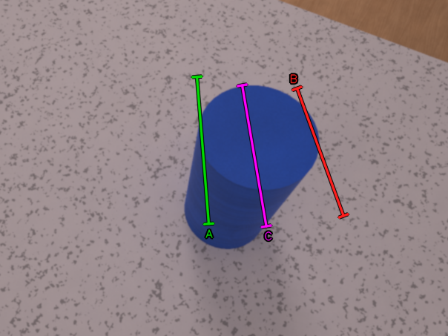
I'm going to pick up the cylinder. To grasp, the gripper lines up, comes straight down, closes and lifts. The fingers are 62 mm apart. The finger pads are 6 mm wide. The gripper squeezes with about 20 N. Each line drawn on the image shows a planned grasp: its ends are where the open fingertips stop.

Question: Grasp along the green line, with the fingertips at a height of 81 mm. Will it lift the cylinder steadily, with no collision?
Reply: No.
